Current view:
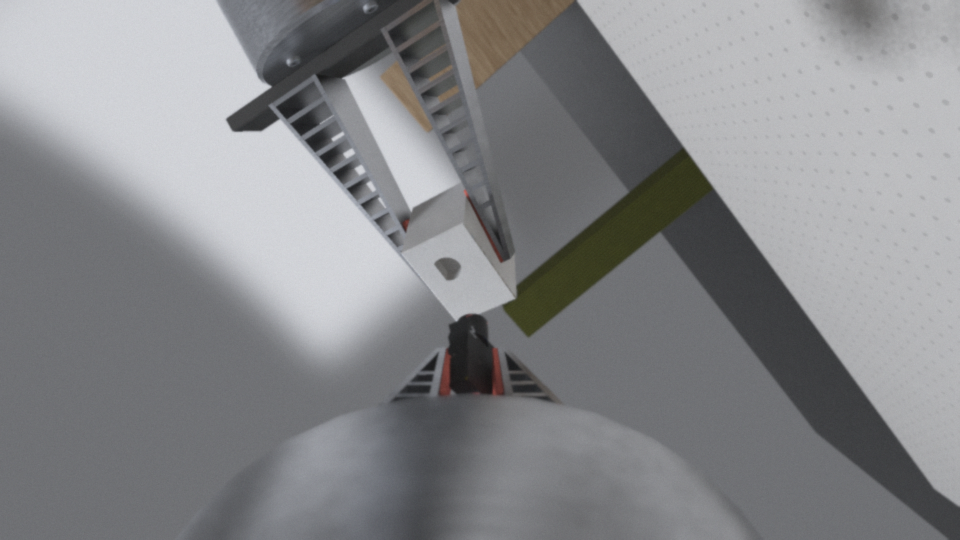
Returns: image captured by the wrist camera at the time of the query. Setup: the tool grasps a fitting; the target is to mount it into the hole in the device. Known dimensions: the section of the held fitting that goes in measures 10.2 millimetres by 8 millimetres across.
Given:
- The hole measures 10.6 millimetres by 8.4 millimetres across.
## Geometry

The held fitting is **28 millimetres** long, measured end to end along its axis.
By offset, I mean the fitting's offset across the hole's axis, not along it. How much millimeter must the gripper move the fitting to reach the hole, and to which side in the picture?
10.1 mm to the left

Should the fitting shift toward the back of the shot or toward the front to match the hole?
Toward the back

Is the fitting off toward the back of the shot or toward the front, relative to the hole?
Toward the front

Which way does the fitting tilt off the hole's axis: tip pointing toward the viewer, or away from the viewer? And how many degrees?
6.0° toward

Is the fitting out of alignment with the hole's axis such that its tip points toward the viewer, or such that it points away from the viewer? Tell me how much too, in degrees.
6.0° toward

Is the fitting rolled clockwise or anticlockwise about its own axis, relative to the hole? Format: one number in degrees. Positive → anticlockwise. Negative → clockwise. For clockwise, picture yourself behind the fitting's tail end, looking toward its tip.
-0.8

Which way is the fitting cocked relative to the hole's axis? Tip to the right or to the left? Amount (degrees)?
2.5° left

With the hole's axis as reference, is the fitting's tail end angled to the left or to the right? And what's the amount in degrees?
2.5° right
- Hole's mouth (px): [447, 269]
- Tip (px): [472, 323]
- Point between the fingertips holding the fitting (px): [471, 365]
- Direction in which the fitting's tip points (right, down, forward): [-0.01, -0.68, 0.74]
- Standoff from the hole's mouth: 29.4 mm
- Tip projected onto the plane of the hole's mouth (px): [474, 269]
